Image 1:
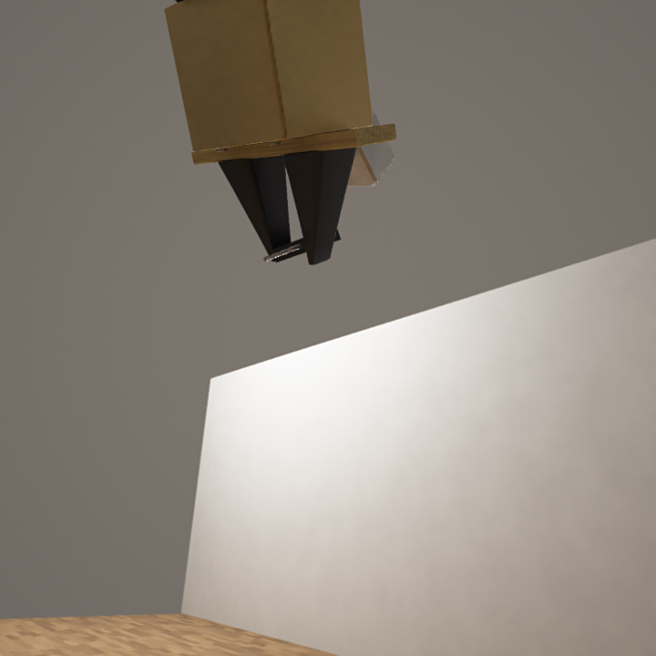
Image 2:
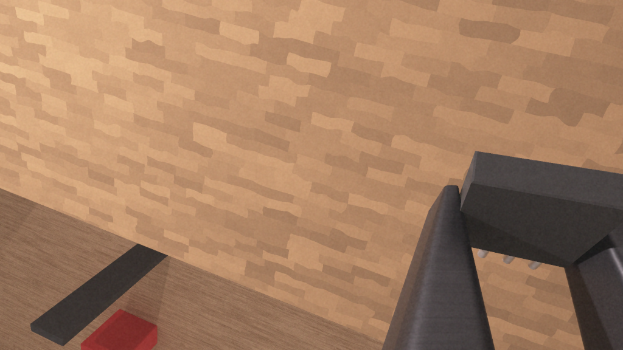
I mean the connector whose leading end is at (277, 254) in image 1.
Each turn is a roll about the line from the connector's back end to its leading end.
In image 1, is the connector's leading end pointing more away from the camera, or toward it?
toward
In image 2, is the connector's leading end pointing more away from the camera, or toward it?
away
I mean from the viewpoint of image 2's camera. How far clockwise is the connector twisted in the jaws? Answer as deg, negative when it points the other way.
+16.4
